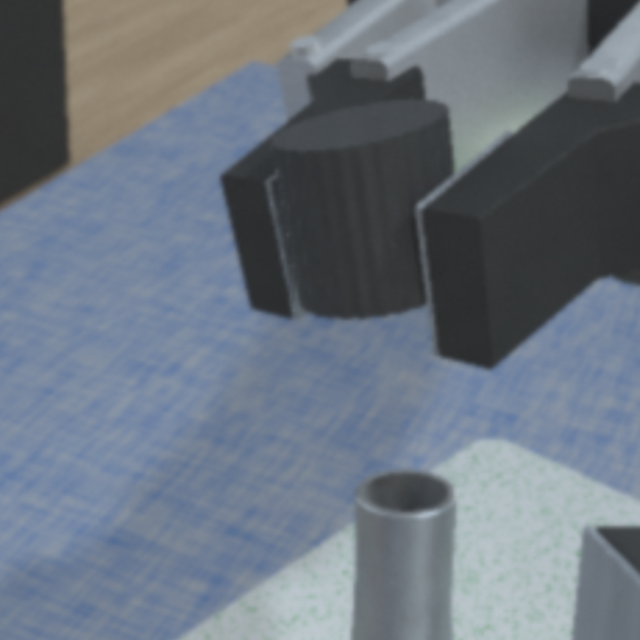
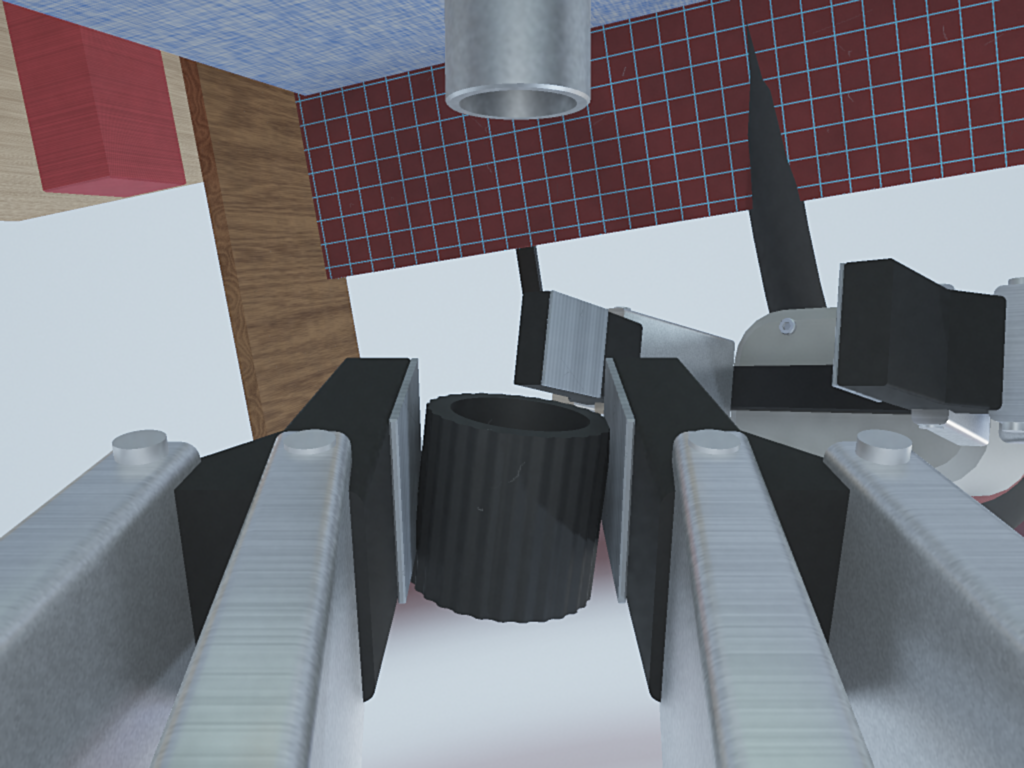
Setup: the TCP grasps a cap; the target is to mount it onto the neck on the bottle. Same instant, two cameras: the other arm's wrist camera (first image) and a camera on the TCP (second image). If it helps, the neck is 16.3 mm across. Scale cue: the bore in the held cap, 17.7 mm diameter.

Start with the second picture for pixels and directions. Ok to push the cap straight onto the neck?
Not yet. Tilt the cap's tail end 7° right and 5° towards the camera, pivoting on its leading end. Move the cap 7.9 mm towards the camera. Then push it straight on.
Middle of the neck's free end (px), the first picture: [405, 491]
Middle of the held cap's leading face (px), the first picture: [381, 287]
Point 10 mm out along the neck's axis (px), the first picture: [407, 434]
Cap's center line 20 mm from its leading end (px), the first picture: [361, 143]
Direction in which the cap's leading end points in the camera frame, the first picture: [0.20, 0.84, 0.50]
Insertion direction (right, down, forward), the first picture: [0.06, 0.85, 0.52]
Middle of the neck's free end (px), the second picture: [517, 104]
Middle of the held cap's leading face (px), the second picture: [520, 413]
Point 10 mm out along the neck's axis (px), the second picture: [518, 194]
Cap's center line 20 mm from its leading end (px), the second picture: [502, 563]
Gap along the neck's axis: 35.9 mm
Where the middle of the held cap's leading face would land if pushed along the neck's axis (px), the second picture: [519, 119]
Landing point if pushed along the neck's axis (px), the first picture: [377, 510]

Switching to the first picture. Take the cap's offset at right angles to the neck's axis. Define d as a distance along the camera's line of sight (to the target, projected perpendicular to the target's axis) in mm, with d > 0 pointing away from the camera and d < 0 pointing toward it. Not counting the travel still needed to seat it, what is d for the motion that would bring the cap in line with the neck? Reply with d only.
6.6
